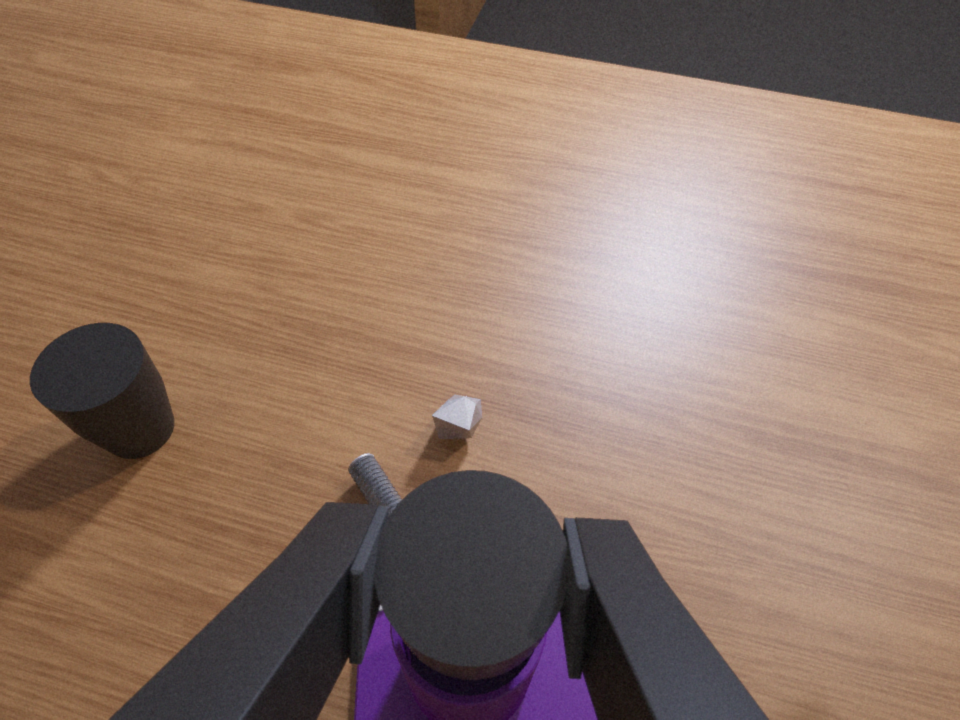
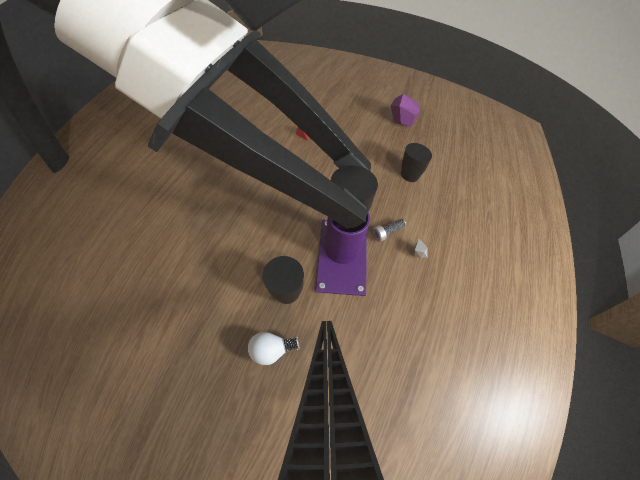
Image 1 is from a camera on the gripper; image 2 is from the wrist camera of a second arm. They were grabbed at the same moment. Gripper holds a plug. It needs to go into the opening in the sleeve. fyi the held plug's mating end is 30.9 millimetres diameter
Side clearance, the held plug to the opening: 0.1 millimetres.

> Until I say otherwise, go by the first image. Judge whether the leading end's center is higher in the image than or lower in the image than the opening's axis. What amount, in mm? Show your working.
Leading end at (473, 616), opening at (468, 617)
Gap along the axis ≈ 1.7 mm
Pushed straight in, it lands at (473, 618)
Its miss has a component of 0.6 px down in the image
Scale that way ≈ 4.74 px/mm
Offset = 0.6 / 4.74 = 0.1 mm
So: lower, 0.1 mm
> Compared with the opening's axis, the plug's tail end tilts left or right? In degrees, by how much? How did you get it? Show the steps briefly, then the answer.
Leading end at (473, 616)
30 mm back along its center line: (472, 577)
If it were straight, that would be at (474, 573)
The difference has a component of 2.0 px left
At about 5.55 px/mm, that's 2.0 / 5.55 = 0.4 mm
Its tail end leans asin(0.4 / 30) = 1° that way, so its leading end points right
So: left, 1 deg
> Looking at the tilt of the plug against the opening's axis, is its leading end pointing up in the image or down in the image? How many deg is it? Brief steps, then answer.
Leading end at (473, 616)
30 mm back along its center line: (472, 577)
If it were straight, that would be at (474, 573)
The difference has a component of 4.4 px down in the image
At about 5.56 px/mm, that's 4.4 / 5.56 = 0.8 mm
Its tail end leans asin(0.8 / 30) = 2° that way, so its leading end points up in the image
So: up, 2 deg
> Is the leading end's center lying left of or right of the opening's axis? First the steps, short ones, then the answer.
Leading end at (473, 616), opening at (468, 617)
Gap along the axis ≈ 1.7 mm
Pushed straight in, it lands at (473, 618)
Its miss has a component of 4.8 px right
Scale that way ≈ 4.57 px/mm
Offset = 4.8 / 4.57 = 1.1 mm
So: right
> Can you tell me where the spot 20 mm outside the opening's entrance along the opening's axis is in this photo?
(468, 591)
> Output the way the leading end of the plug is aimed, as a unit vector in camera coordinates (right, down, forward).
[0.00, 0.55, 0.84]
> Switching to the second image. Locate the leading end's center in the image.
(349, 215)
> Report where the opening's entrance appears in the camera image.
(349, 216)
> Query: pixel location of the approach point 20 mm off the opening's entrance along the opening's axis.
(352, 200)
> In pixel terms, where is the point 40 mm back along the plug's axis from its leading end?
(354, 181)
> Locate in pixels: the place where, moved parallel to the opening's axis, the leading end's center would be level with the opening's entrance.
(348, 217)
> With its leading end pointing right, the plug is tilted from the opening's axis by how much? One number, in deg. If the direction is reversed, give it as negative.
2
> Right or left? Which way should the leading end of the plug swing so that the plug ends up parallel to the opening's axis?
left
